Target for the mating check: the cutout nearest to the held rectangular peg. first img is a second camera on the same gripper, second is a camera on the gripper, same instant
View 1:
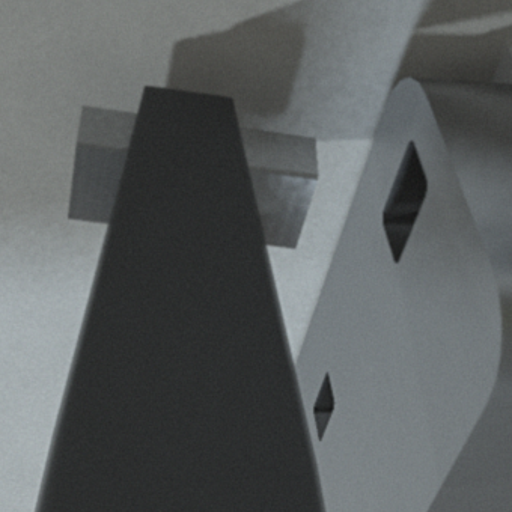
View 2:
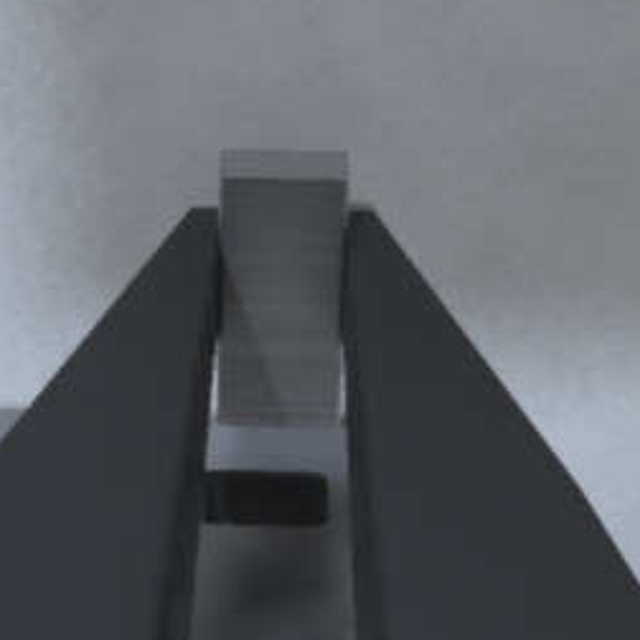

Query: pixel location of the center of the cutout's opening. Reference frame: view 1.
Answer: (403, 202)
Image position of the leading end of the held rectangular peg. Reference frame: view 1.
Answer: (305, 194)
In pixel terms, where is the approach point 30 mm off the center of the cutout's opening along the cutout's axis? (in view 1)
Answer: (149, 191)
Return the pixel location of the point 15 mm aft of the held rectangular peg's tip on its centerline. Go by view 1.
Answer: (174, 176)
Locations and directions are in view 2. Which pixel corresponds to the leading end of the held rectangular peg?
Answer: (278, 409)
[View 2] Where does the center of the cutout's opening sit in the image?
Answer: (263, 497)
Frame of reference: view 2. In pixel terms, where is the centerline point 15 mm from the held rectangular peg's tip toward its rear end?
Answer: (281, 274)
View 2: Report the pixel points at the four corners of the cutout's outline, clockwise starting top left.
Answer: (200, 468), (328, 472), (328, 527), (195, 524)
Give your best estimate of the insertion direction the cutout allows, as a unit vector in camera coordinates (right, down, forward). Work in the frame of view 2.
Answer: [0.00, 0.85, 0.53]
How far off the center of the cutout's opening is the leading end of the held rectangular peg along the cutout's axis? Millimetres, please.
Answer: 12 mm
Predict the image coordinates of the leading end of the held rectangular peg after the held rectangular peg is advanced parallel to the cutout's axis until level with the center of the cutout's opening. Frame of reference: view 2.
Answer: (276, 502)
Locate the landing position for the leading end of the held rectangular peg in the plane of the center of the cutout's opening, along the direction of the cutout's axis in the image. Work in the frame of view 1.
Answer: (408, 198)
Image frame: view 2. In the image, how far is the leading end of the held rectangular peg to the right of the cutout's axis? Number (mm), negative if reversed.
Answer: 1
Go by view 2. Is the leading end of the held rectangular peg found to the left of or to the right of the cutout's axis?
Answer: right
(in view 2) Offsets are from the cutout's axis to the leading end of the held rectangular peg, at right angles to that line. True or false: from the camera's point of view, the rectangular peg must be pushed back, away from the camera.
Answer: True
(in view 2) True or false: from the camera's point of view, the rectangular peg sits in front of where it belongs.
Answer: True
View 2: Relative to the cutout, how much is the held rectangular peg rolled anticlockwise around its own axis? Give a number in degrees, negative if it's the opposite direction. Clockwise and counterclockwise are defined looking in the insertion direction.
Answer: 0.1
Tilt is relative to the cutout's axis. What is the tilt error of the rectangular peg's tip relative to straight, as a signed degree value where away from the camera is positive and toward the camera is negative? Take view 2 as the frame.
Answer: -7.3°
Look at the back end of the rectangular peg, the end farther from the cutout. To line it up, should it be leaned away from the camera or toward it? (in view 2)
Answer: Toward it
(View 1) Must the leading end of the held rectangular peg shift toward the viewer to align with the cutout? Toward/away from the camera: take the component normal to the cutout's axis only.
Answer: no
